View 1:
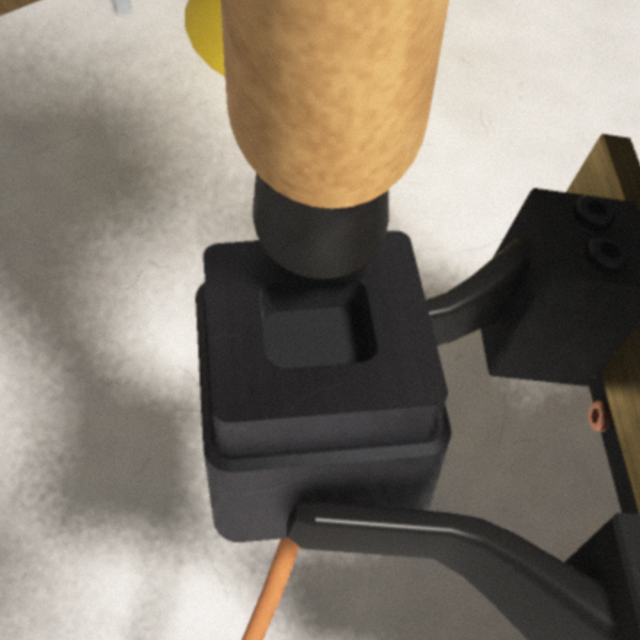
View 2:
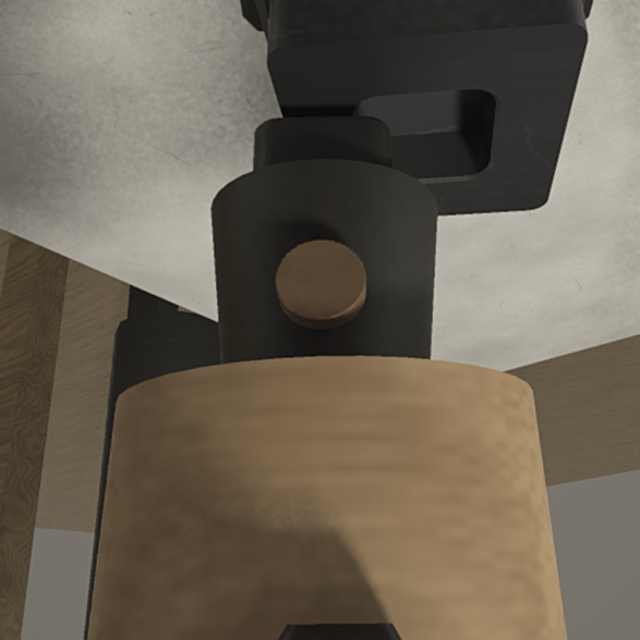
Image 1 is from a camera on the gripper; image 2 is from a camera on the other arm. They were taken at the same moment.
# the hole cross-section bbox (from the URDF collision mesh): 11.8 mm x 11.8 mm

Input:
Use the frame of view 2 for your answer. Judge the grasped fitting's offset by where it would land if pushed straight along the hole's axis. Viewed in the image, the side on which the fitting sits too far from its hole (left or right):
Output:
Left
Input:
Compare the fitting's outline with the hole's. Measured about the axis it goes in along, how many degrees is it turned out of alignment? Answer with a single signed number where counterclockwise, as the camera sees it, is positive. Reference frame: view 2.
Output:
-5.7 degrees
